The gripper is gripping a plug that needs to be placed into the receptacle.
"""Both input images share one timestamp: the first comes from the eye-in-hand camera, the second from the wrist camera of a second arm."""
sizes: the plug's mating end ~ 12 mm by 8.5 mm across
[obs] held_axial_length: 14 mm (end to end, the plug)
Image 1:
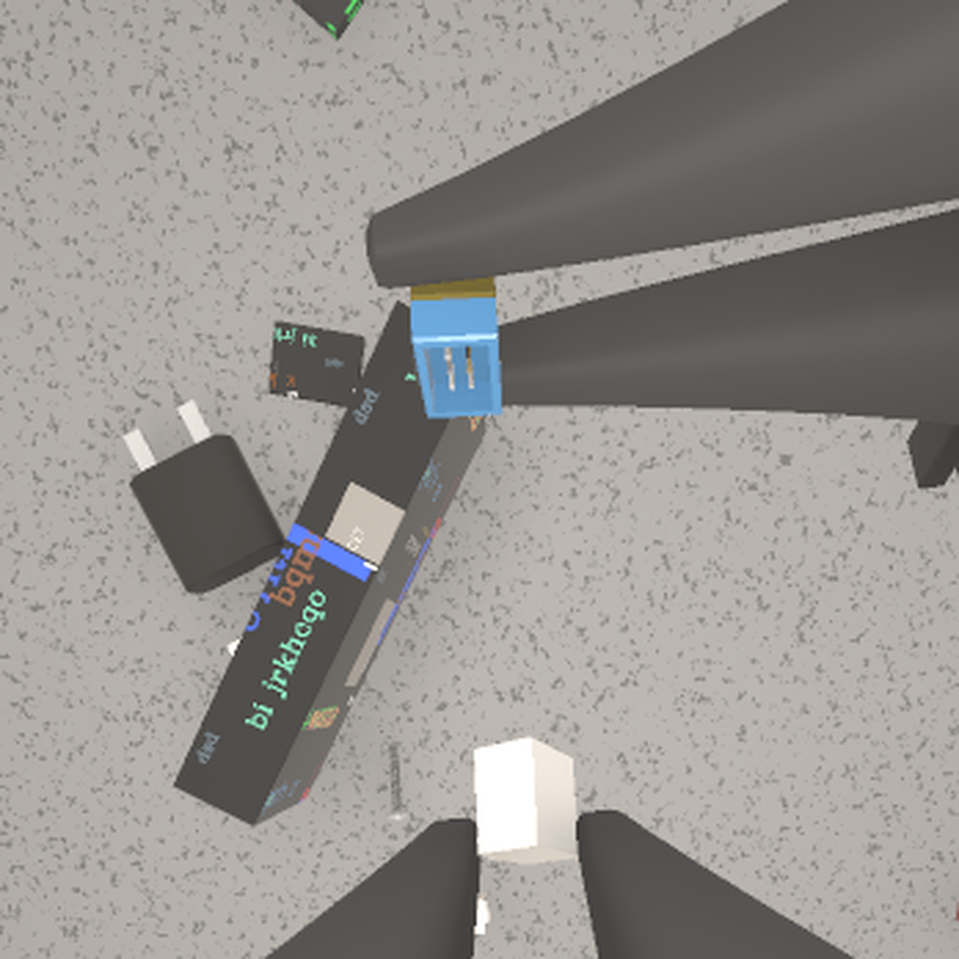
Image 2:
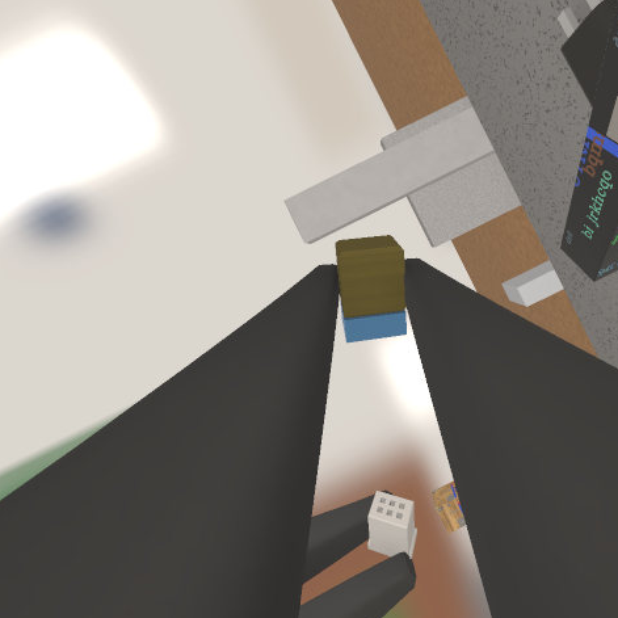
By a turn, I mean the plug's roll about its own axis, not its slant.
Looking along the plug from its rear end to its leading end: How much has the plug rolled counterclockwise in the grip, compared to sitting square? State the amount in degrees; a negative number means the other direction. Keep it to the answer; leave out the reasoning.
28
